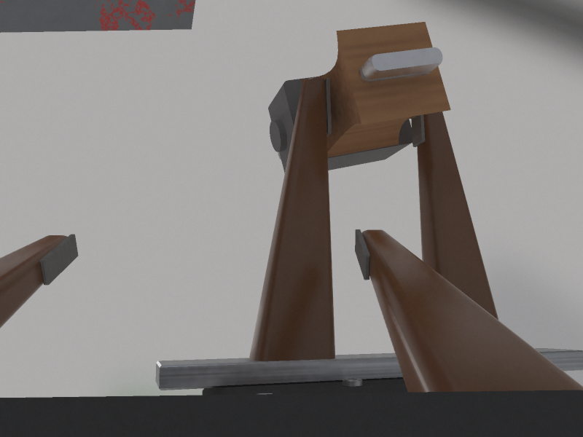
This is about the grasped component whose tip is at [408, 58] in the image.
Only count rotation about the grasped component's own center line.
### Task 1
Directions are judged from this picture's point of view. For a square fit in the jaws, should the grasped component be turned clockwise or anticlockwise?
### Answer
Clockwise
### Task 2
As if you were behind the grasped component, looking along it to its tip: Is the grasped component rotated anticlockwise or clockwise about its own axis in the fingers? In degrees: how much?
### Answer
Clockwise, 14°
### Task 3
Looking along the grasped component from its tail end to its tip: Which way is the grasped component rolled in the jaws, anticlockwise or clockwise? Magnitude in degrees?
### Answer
Clockwise, 14°
